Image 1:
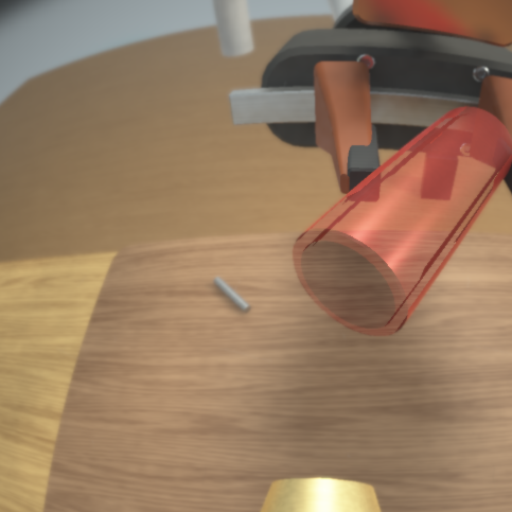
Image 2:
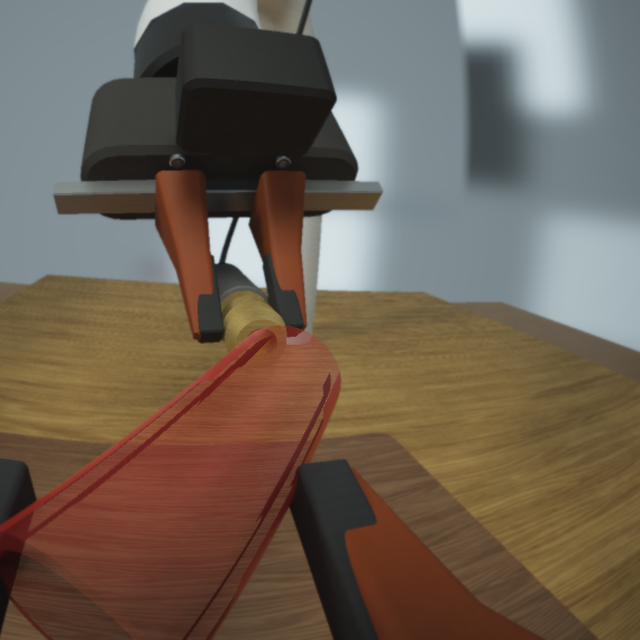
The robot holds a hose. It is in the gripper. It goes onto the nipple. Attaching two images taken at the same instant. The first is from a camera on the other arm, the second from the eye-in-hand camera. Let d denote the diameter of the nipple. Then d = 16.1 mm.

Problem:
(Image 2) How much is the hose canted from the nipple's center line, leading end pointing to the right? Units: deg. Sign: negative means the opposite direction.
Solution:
+32
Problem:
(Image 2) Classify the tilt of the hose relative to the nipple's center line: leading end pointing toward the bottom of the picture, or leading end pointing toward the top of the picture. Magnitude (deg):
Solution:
2° up
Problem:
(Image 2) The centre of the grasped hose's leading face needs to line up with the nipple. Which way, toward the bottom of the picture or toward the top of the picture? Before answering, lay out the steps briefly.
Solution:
Leading end at (285, 378), nipple at (261, 344)
Gap along the axis ≈ 27.9 mm
Pushed straight on, it lands at (253, 331)
Its miss has a component of 13.3 px toward the top of the picture
Scale that way ≈ 3.95 px/mm
Offset = 13.3 / 3.95 = 3.4 mm
Final answer: Down
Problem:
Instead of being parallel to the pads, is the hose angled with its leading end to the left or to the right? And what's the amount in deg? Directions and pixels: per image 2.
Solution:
32° right
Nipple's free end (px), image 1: (322, 487)
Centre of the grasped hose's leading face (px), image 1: (345, 287)
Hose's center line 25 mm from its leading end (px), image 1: (420, 203)
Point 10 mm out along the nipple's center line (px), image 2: (271, 359)
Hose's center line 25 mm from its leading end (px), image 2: (225, 456)
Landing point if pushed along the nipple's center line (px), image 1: (339, 483)
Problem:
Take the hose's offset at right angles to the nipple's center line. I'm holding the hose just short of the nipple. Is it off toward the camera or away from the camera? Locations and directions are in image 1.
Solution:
It's off toward the camera.
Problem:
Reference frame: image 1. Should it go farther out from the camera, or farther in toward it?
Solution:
Farther out from the camera, 3.3 mm.
